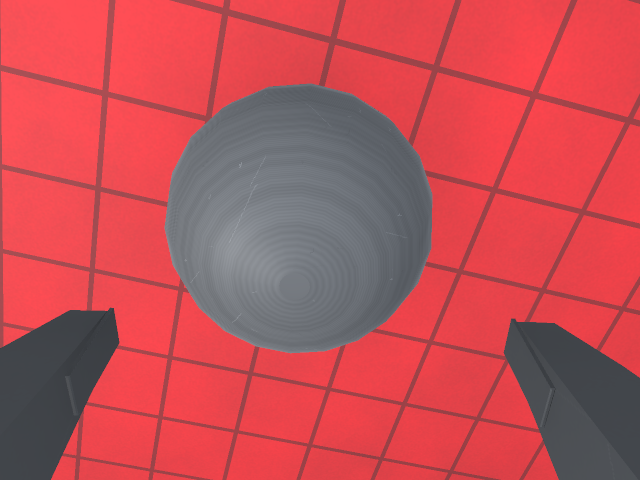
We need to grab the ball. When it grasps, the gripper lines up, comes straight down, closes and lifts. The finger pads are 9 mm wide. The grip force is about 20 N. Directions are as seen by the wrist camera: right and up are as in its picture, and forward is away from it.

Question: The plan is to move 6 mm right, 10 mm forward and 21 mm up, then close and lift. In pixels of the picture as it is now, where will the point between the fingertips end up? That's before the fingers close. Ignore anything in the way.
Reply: (338, 231)

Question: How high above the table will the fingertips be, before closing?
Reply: 19 mm

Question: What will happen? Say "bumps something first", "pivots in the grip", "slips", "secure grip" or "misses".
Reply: secure grip
